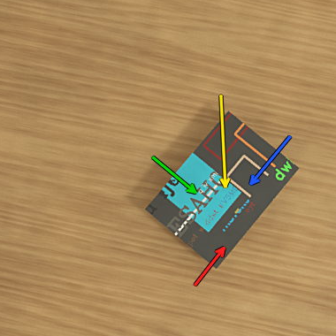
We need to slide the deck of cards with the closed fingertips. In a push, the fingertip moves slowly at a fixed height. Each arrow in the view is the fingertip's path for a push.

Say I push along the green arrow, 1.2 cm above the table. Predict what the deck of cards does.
It slides, and turns counterclockwise by about 20° (seen from above).
